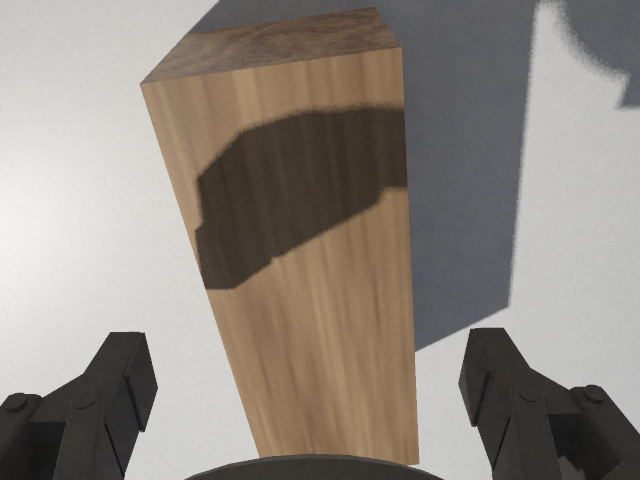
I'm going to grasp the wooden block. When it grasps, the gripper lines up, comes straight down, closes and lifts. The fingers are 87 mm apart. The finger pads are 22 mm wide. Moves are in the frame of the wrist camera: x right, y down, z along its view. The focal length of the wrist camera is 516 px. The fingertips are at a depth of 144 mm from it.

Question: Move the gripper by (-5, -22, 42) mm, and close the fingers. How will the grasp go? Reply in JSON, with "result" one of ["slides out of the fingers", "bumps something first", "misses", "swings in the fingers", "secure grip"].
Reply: {"result": "secure grip"}

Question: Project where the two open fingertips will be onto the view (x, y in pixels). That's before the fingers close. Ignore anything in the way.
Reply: (175, 270) and (416, 268)

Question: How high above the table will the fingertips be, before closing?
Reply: 35 mm

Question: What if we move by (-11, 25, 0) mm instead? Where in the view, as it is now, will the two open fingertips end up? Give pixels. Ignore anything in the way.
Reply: (112, 449) and (424, 444)

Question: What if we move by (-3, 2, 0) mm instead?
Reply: (142, 366) and (454, 362)

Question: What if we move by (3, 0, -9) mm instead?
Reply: (151, 368) and (483, 364)

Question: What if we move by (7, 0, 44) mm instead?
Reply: (209, 332) and (448, 329)

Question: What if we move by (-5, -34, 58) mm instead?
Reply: (187, 239) and (409, 238)

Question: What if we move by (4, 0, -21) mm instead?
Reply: (142, 381) and (505, 376)

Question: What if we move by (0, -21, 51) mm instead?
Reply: (196, 274) and (426, 272)
